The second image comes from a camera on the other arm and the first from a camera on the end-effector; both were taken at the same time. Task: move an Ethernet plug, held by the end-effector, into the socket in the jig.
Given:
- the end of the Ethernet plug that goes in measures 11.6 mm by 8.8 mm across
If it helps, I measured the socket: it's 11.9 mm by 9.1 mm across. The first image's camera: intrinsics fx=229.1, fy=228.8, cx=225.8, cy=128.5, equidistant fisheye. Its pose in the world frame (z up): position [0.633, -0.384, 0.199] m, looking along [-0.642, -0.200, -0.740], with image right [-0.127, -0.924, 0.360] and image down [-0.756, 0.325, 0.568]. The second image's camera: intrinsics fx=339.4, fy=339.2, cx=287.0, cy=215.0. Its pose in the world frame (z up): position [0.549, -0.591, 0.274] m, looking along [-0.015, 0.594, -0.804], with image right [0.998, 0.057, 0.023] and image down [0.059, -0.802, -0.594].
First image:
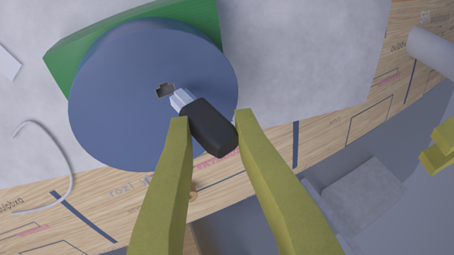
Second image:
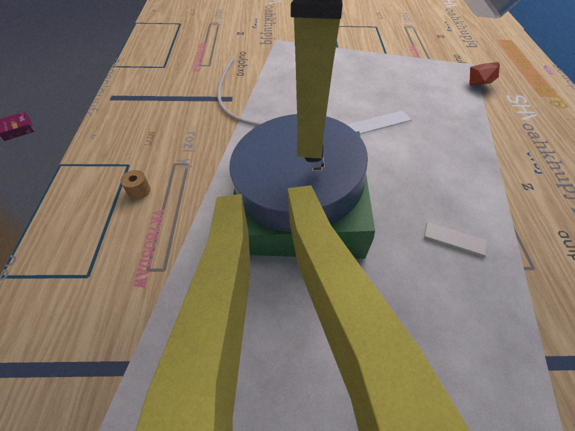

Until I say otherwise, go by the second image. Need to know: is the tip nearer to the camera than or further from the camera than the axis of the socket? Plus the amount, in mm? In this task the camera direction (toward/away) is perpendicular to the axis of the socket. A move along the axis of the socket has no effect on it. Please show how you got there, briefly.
The second image: tip at (317, 161), socket at (317, 165)
The first image: tip at (178, 96), socket at (165, 90)
Let g be the gap along the axis, d the offset away from the second image's camera, and s the offset to the right in the second image
s ≈ 0.1 mm
In the second image it looks 3.1 mm out along the axis: 0.71 g + 0.71 d = 3.1
In the first image it looks 6.0 mm across the axis (right is positive): -1.0 d - 0.02 s = 6.0
Solving: g = 10.4 mm, d = -6.0 mm
Final answer: nearer, 6.0 mm
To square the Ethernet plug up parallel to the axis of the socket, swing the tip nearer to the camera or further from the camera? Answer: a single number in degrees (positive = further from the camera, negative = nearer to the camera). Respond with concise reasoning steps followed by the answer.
If it were straight, the Ethernet plug would be seen about 45° from end-on
It's seen about 29° from end-on
Its tail end leans 45 - 29 = 16° nearer to the camera, so its tip points further from the camera
Final answer: -16
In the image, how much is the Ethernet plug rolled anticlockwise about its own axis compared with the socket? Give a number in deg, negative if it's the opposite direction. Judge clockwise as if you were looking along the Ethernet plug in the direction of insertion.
-5
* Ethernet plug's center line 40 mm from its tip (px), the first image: (220, 138)
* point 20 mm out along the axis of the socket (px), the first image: (172, 109)
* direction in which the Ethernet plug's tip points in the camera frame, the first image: [-0.64, -0.61, 0.48]
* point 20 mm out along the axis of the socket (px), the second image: (316, 147)
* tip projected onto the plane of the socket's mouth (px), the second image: (317, 170)
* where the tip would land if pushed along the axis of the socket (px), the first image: (174, 87)
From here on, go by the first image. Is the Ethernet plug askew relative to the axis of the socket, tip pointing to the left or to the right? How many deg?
left, 17 deg
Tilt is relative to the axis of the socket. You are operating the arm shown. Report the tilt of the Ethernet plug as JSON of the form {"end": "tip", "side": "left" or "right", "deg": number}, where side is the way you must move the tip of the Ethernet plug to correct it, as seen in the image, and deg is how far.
{"end": "tip", "side": "right", "deg": 17}
